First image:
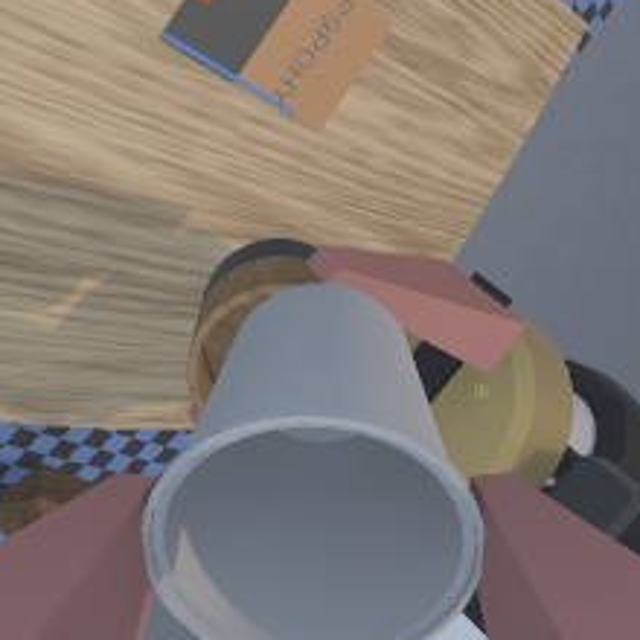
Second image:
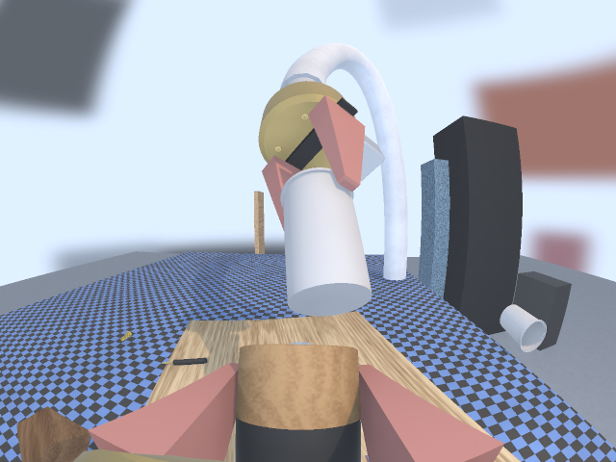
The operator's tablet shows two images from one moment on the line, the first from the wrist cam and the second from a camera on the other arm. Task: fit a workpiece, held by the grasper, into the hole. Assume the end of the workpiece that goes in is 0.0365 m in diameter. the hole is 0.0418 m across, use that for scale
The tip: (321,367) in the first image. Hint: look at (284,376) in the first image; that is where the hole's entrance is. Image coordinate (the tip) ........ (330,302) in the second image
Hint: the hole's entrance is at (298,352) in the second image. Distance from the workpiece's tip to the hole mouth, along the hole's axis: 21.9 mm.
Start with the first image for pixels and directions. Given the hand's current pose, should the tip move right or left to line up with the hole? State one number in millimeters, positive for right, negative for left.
-8.1
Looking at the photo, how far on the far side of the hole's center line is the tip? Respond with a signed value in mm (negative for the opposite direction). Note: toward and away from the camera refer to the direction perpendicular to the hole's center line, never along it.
-10.5
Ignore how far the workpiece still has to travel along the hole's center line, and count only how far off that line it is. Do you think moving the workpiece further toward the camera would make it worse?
Yes
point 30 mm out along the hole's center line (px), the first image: (290,434)
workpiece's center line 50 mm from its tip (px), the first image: (315,498)
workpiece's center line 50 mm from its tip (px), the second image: (319,216)
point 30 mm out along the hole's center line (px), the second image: (299,283)
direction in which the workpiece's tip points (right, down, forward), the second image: [0.06, 0.77, -0.63]
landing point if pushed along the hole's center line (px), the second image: (331,352)
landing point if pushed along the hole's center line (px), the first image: (313,331)
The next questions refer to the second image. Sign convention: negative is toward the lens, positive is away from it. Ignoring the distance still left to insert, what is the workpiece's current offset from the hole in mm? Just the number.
1.9
